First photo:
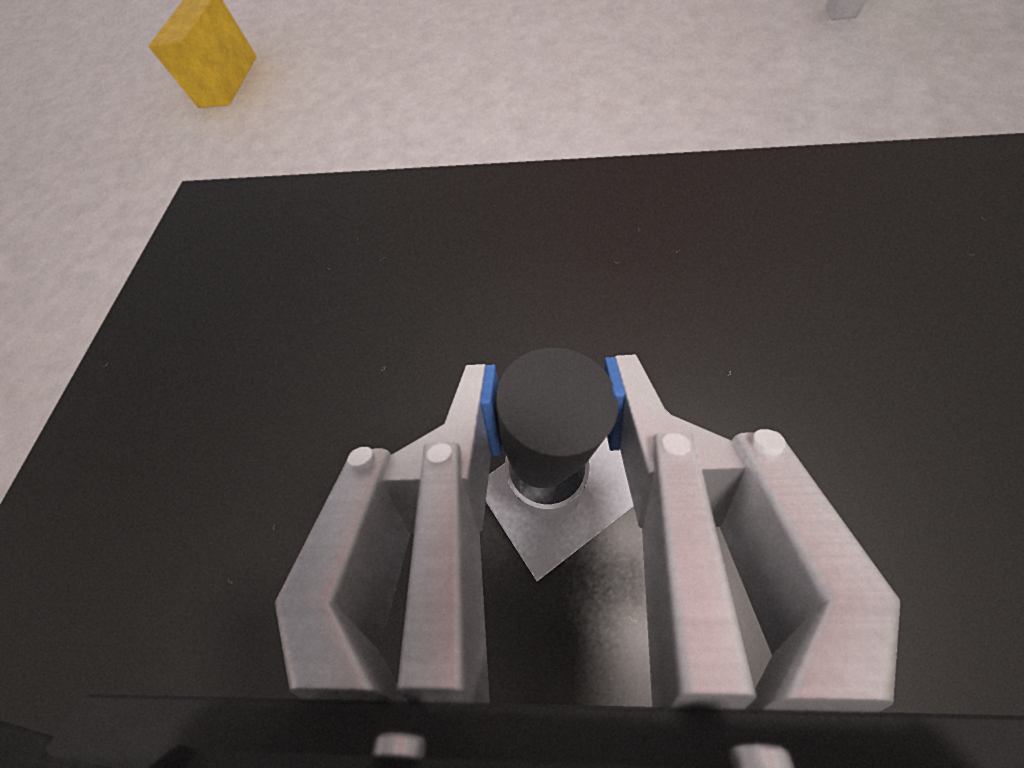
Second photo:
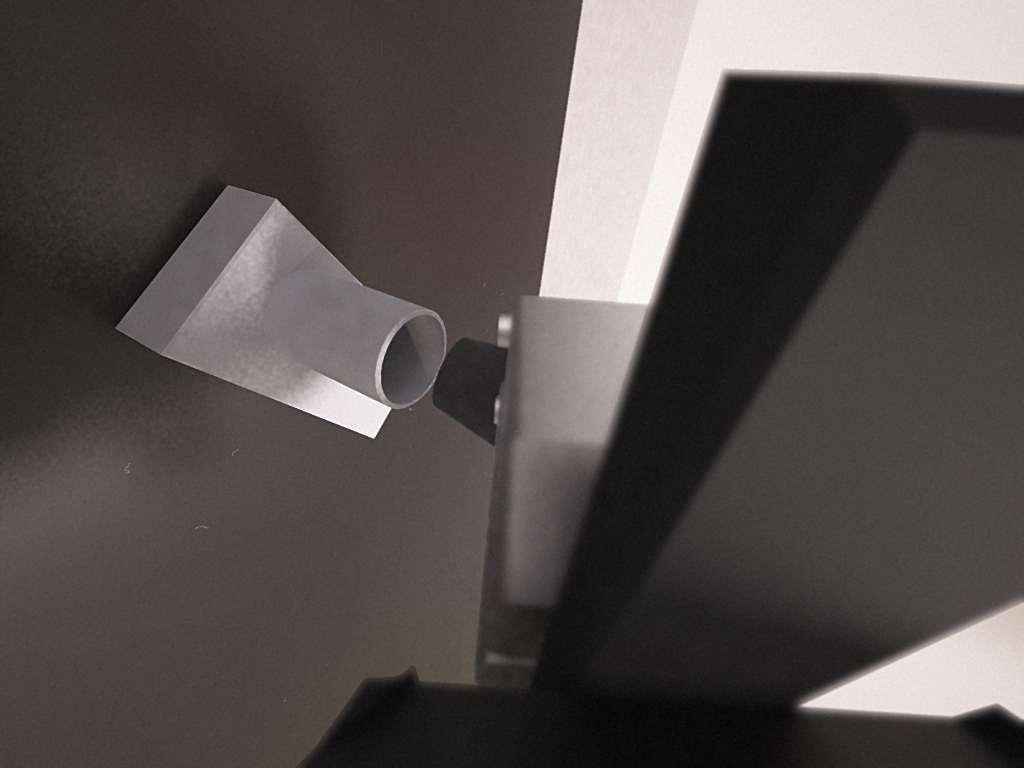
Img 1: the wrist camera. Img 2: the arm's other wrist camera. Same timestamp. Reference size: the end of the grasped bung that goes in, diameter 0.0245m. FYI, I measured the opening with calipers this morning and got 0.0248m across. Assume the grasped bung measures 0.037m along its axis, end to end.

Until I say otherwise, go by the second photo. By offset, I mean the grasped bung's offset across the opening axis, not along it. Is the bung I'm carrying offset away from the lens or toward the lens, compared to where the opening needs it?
It's offset toward the lens.
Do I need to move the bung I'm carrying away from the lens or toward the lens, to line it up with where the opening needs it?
I need to move it away from the lens.
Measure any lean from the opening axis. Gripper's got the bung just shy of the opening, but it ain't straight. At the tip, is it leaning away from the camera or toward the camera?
Toward
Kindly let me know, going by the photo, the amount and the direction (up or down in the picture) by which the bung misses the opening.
Up, 0.8 mm
